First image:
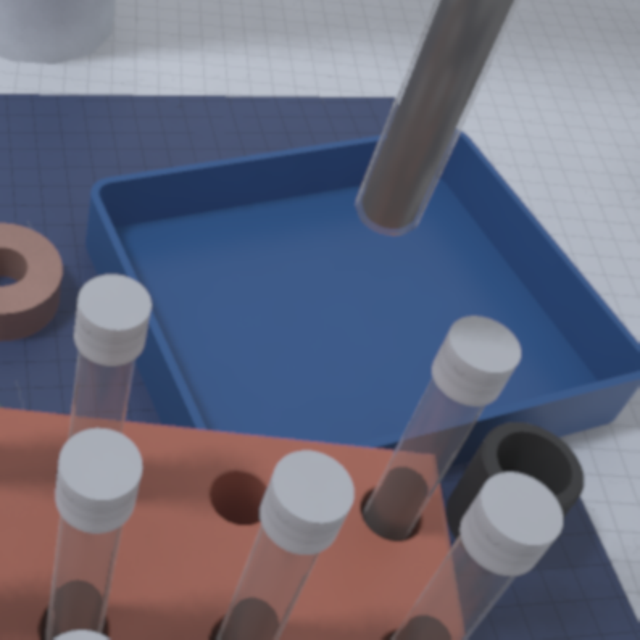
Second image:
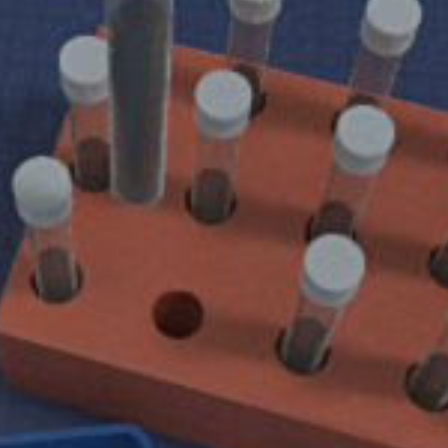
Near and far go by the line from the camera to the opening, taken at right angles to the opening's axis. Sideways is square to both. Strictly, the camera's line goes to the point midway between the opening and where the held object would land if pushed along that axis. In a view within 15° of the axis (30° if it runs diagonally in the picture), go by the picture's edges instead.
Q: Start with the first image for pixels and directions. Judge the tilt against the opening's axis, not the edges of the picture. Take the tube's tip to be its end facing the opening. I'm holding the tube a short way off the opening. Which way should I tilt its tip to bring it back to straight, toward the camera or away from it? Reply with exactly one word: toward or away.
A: toward
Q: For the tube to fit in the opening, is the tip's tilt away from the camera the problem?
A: Yes
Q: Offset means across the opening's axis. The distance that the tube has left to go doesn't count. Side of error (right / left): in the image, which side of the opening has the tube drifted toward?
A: Right
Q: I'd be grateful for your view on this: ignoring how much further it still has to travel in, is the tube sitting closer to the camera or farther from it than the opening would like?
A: farther
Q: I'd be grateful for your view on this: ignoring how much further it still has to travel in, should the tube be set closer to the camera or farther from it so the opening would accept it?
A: closer
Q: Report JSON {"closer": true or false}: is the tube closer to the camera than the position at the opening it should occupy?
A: {"closer": false}
